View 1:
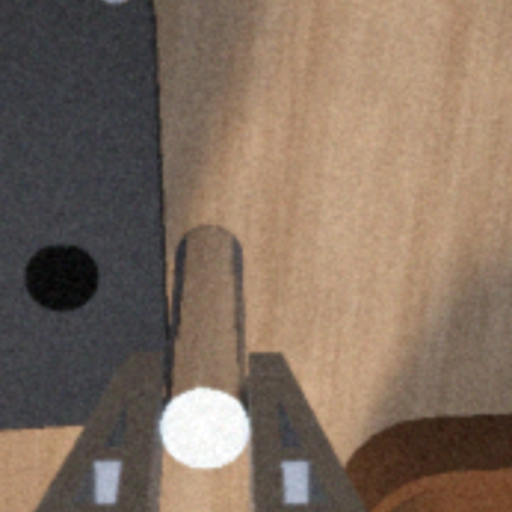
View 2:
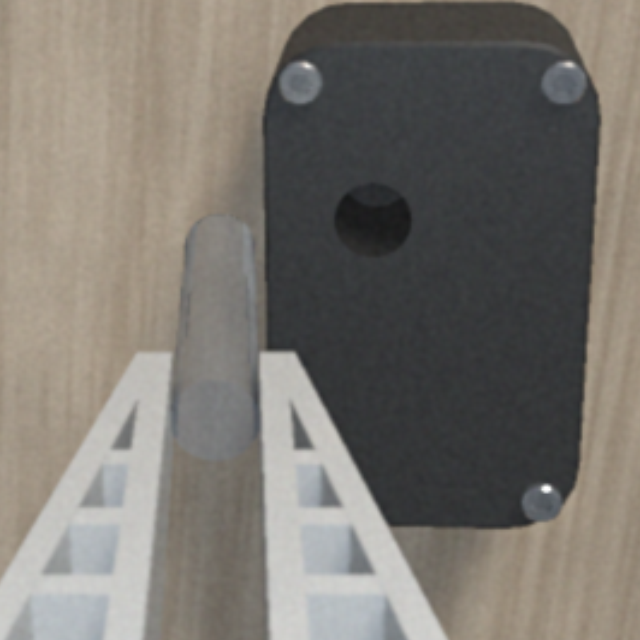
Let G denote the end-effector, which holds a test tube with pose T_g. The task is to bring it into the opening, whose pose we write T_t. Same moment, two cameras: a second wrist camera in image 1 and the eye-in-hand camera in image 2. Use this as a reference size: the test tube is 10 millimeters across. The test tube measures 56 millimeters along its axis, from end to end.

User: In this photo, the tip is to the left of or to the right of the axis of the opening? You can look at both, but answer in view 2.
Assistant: left

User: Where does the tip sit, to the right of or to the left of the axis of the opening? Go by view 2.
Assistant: left

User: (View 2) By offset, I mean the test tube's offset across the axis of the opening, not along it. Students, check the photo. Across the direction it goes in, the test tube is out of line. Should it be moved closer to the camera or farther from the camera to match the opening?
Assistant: Closer

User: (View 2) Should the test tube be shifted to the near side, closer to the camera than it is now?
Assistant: Yes

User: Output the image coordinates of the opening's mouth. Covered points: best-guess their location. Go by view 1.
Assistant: (62, 277)

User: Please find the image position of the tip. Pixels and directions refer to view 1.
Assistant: (209, 255)

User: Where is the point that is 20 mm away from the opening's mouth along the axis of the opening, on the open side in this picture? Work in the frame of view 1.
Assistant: (63, 336)

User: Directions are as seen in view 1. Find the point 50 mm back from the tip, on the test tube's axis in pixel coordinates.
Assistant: (205, 405)

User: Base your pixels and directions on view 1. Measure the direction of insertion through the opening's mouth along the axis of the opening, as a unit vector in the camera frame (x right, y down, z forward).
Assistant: [-0.10, -0.43, 0.90]

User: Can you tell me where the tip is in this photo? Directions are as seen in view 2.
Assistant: (219, 244)

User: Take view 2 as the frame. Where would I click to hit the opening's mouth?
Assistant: (373, 220)

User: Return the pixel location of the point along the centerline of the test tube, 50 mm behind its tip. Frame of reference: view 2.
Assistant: (215, 397)

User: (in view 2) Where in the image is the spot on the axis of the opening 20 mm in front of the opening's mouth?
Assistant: (369, 266)

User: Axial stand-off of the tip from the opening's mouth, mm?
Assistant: 2.2 mm

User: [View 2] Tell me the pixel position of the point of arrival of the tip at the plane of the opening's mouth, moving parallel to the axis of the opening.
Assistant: (221, 239)

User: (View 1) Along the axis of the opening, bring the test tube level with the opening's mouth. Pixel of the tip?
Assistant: (207, 249)

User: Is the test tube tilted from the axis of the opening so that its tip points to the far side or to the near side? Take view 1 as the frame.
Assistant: far side
